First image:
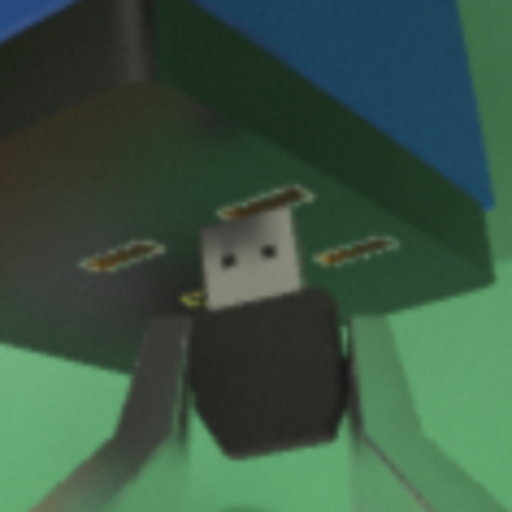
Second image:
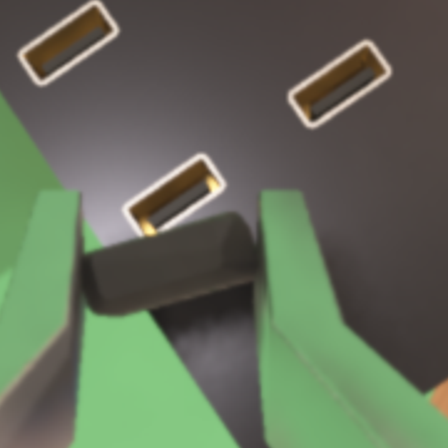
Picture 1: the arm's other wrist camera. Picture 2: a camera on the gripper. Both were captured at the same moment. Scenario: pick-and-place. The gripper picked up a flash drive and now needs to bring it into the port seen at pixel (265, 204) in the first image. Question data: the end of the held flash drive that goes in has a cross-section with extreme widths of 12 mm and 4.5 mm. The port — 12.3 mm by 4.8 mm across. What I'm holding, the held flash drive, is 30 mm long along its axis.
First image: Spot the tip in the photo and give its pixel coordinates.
(247, 222)

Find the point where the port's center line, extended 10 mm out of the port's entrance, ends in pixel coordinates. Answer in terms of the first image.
(271, 270)

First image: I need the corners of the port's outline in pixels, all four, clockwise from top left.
(219, 212), (292, 186), (311, 196), (239, 221)

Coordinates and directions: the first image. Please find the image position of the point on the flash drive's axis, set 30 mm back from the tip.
(279, 446)

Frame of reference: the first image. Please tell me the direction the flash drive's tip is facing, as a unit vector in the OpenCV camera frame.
[-0.13, -0.95, 0.27]

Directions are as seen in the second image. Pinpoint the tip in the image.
(191, 274)

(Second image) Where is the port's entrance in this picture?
(174, 197)

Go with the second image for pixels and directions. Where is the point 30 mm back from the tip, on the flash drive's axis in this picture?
(157, 260)

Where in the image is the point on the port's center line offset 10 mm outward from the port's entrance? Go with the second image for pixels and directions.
(167, 185)

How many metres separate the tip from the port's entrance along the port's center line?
0.0071 m

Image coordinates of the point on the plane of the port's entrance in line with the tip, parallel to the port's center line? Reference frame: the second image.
(195, 279)

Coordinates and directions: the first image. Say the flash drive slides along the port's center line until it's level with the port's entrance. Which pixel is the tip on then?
(243, 173)

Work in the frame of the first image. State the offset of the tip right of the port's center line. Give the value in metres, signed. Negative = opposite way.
-0.0025

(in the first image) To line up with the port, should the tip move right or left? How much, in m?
right, 0.0025 m

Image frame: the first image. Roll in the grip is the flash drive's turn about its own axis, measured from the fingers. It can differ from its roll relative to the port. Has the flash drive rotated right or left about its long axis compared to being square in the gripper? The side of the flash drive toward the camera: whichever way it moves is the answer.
left

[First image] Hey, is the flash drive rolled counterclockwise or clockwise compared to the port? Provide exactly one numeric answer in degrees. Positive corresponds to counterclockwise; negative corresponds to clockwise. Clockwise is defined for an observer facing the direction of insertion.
-19

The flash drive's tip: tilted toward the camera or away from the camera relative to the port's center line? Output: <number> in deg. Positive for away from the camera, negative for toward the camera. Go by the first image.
2

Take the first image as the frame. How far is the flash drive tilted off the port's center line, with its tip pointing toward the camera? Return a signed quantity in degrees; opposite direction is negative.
-2

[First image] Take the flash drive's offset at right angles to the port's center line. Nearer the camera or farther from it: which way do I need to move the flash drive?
Farther from it.

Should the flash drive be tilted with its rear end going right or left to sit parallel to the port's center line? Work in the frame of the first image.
left

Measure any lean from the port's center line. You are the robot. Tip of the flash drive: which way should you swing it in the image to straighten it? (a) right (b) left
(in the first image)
a
